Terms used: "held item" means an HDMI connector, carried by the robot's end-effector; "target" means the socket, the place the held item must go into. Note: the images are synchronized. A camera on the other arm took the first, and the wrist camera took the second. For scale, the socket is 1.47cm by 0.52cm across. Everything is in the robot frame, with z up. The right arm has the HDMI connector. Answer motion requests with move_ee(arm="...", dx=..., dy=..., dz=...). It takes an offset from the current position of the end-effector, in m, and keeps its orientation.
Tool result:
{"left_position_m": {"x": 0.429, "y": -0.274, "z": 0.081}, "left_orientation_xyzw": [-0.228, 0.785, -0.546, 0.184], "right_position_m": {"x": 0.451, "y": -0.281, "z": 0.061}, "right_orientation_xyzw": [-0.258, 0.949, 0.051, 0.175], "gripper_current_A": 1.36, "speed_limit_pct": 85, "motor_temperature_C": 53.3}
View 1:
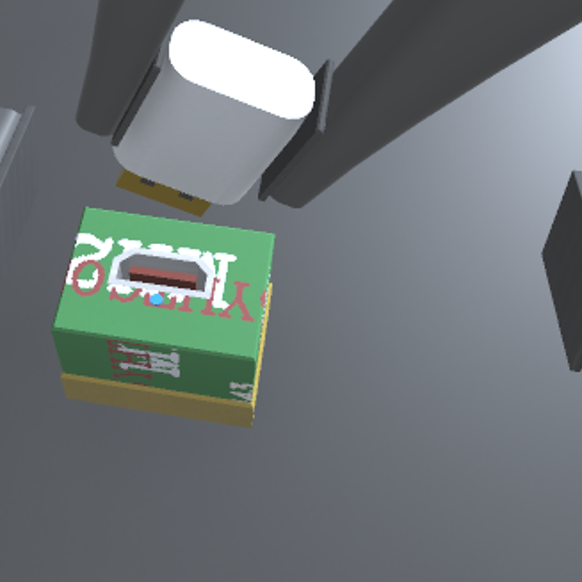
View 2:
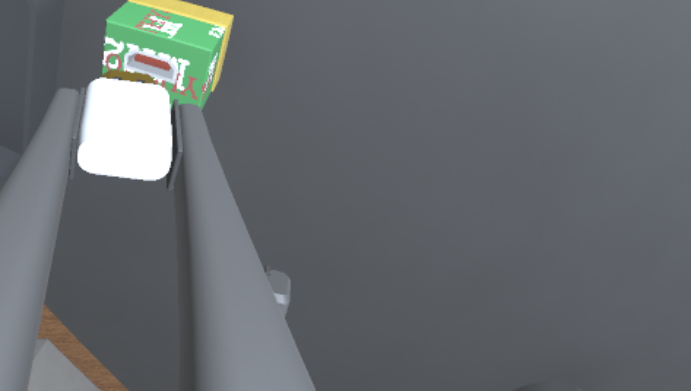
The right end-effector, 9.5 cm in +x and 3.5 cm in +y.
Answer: move_ee(arm="right", dx=0.095, dy=0.035, dz=0.000)
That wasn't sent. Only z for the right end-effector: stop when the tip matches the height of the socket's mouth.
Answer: move_ee(arm="right", dx=0.000, dy=0.000, dz=-0.017)
